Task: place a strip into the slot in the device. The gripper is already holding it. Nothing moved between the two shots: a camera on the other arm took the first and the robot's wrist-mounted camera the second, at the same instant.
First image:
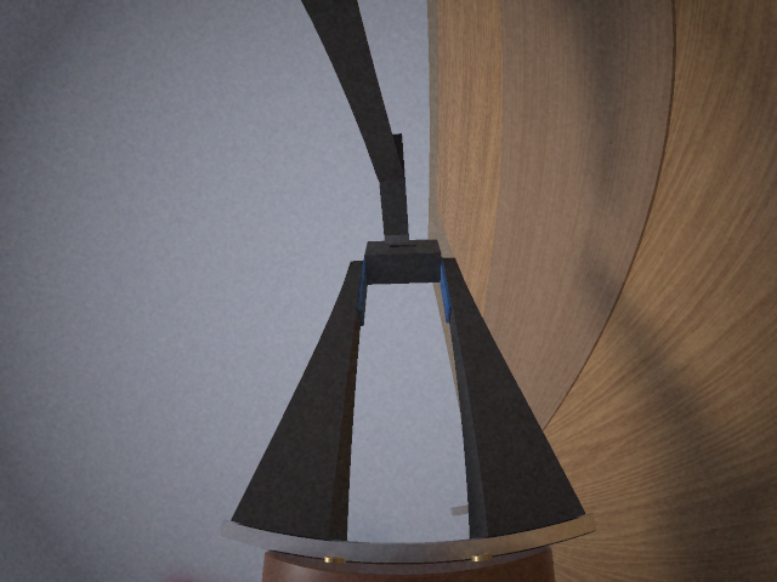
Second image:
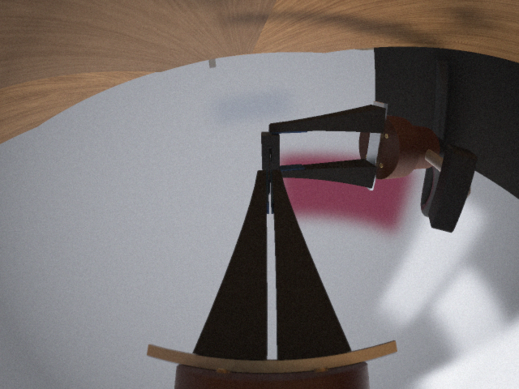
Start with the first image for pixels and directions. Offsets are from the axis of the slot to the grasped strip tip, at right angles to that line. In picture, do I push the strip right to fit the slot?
Yes

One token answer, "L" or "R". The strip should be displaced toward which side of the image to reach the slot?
R

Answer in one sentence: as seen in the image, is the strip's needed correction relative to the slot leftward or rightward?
Its needed correction is rightward.
